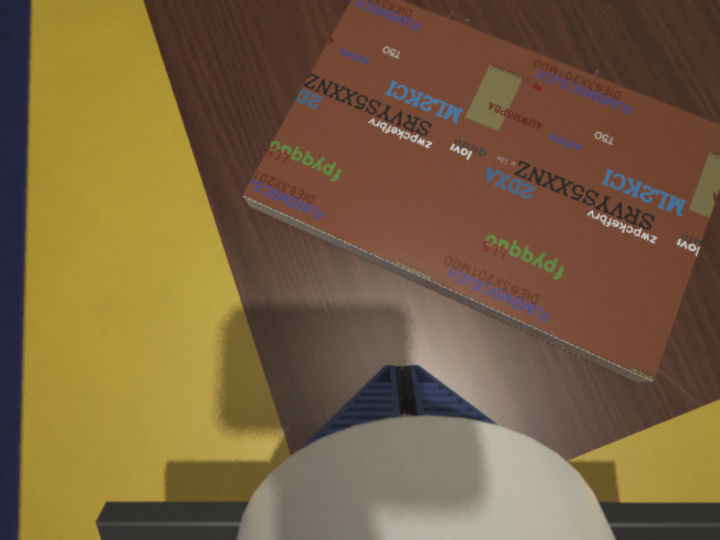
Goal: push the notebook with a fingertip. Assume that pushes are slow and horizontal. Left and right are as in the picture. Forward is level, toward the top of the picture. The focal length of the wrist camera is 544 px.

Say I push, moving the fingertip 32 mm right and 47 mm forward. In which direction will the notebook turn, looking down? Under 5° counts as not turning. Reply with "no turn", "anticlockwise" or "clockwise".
anticlockwise
